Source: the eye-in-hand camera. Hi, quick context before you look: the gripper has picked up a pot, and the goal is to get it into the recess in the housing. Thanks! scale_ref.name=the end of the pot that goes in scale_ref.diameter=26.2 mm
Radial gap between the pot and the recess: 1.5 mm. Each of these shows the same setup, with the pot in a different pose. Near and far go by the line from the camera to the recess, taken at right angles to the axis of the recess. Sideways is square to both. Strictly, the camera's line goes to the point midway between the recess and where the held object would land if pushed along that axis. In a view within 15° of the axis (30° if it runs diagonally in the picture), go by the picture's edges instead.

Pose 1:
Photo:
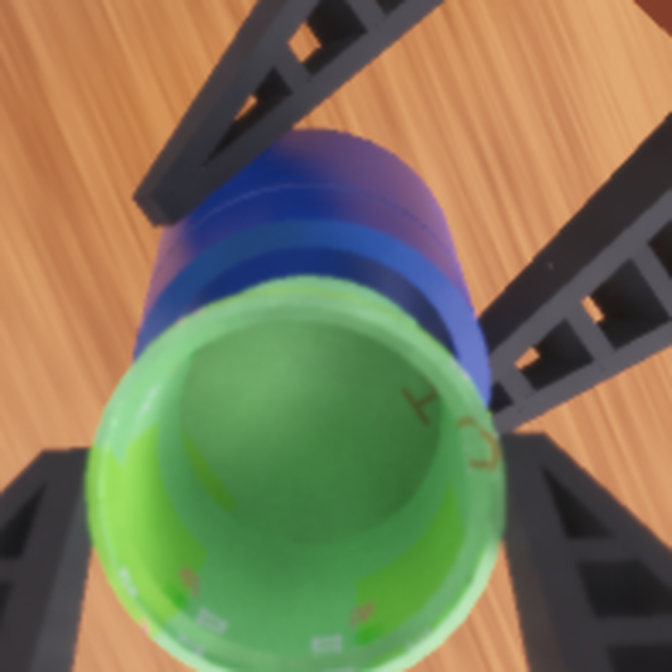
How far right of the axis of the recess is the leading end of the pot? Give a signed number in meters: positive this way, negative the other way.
0.0000

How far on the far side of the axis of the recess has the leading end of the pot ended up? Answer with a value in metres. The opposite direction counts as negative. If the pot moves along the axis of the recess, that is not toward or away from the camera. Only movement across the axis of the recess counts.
+0.0004

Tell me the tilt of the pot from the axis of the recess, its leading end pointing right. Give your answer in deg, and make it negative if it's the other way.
+3
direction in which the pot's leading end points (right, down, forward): [0.06, -0.17, 0.98]

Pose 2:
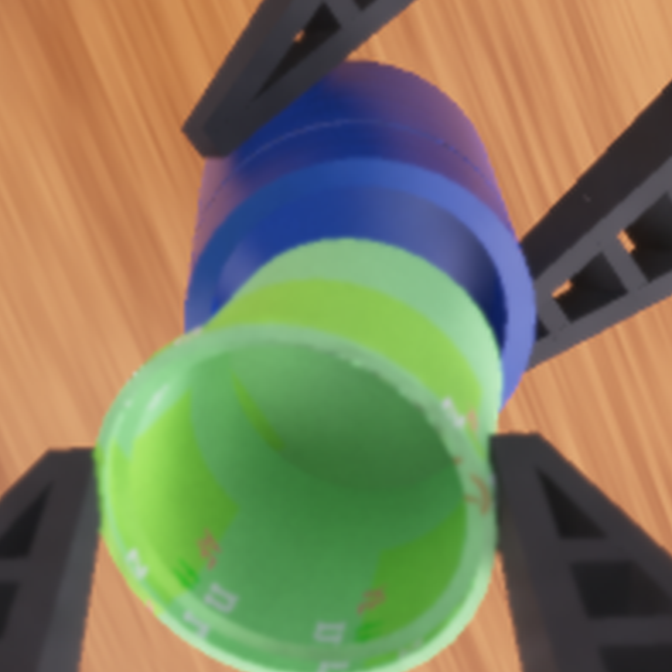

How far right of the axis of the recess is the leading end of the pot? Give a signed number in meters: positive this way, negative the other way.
-0.0004

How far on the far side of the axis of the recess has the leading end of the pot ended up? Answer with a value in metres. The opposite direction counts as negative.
-0.0004

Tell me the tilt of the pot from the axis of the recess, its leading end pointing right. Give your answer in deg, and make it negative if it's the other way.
+15
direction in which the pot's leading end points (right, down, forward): [0.26, -0.40, 0.88]

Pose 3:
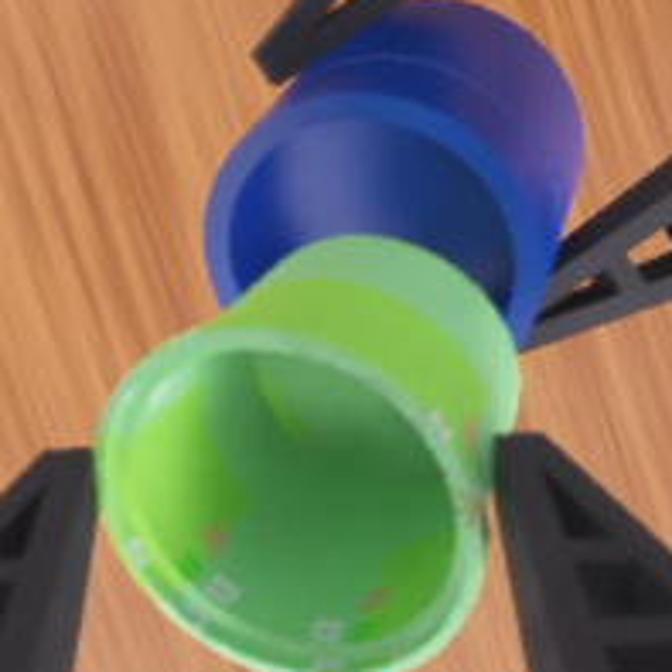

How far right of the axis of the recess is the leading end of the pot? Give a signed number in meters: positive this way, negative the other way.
+0.0057

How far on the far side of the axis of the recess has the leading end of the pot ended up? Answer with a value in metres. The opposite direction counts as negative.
+0.0018

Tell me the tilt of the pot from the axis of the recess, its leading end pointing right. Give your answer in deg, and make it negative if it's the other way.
+4
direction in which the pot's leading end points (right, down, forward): [0.36, -0.42, 0.83]

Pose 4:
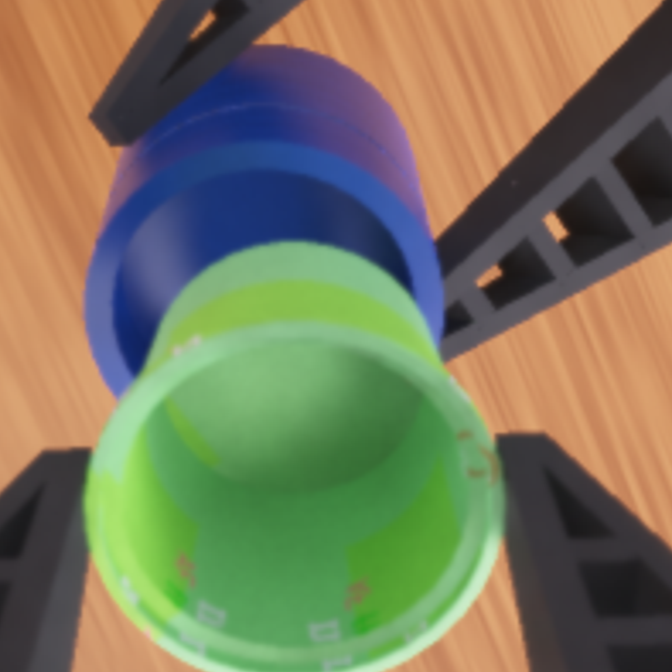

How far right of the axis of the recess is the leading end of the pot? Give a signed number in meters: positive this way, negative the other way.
+0.0028

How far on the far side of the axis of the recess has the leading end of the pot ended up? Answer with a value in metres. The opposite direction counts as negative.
+0.0030

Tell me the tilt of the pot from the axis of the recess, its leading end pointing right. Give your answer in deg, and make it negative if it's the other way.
0
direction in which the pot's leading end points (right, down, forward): [-0.01, -0.38, 0.93]

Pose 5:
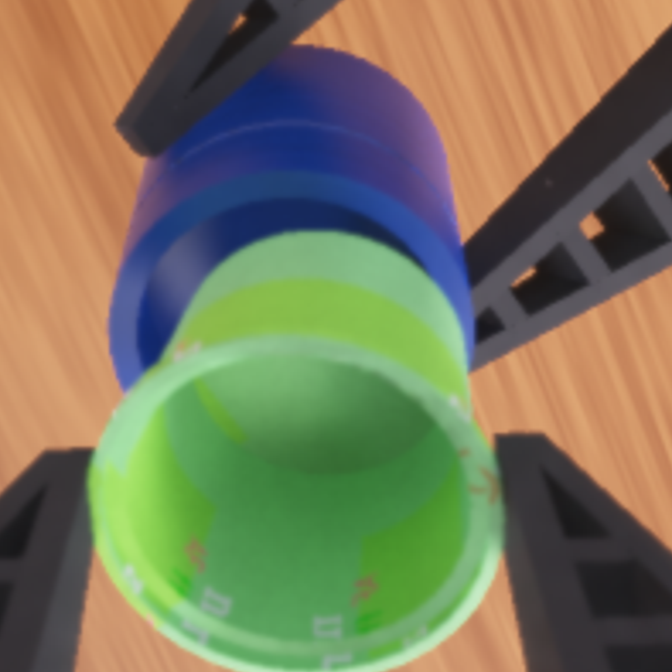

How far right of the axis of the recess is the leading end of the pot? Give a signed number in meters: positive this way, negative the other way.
+0.0029

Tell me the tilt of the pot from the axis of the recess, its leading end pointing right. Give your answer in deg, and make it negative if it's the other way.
+5
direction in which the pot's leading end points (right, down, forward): [0.10, -0.45, 0.89]

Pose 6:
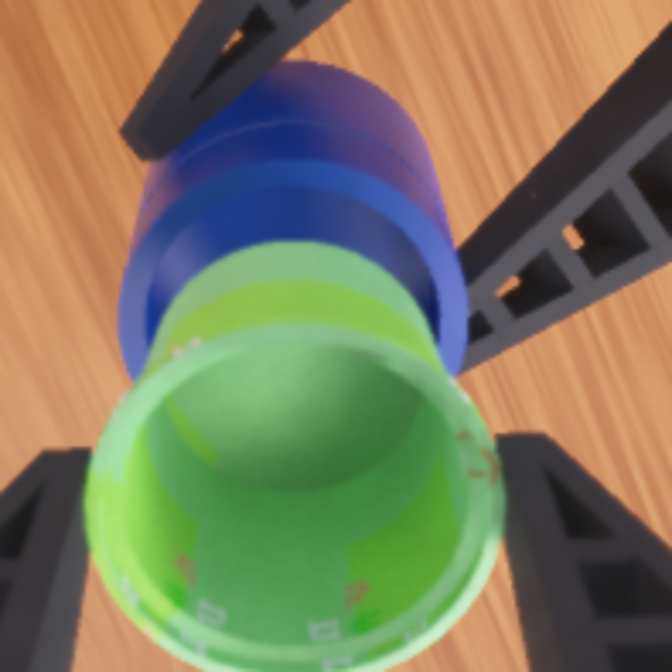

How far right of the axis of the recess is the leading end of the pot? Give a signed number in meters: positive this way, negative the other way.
0.0000

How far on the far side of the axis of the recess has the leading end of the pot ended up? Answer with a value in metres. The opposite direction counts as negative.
0.0000

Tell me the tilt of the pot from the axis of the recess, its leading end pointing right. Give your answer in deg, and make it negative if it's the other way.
0
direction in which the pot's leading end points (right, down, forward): [-0.01, -0.39, 0.92]

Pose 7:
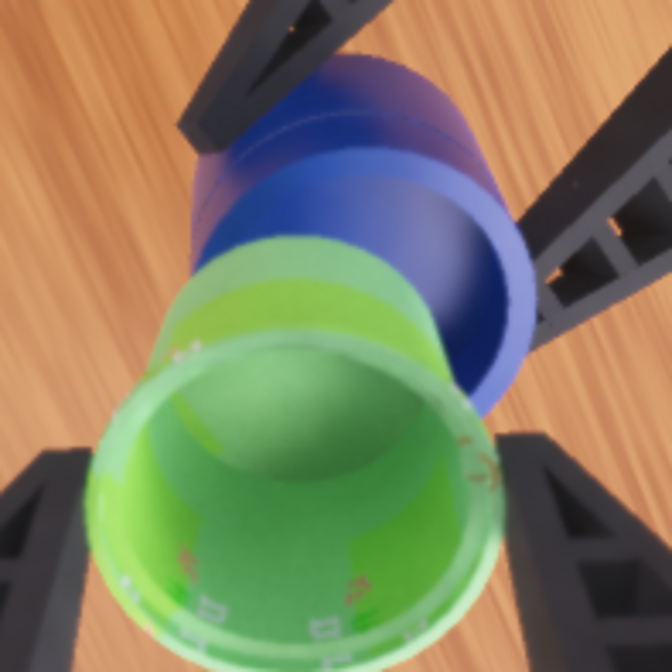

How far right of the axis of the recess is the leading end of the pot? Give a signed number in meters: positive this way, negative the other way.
-0.0068

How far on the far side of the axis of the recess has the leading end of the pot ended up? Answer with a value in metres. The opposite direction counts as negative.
-0.0010

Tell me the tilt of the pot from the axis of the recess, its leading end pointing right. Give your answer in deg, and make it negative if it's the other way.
+3
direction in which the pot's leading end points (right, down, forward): [0.01, -0.42, 0.91]

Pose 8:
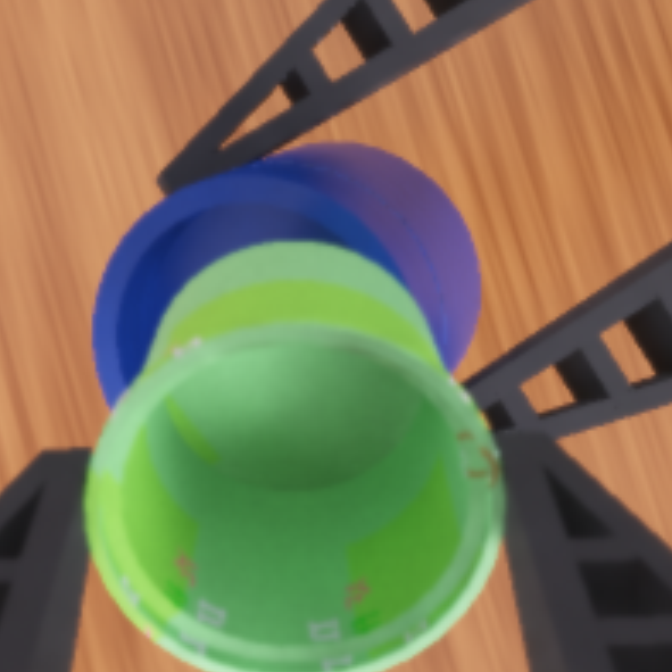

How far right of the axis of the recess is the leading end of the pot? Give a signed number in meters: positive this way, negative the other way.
+0.0073

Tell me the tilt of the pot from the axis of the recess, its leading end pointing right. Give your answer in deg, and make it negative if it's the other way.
-16
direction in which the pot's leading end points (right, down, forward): [-0.01, -0.39, 0.92]
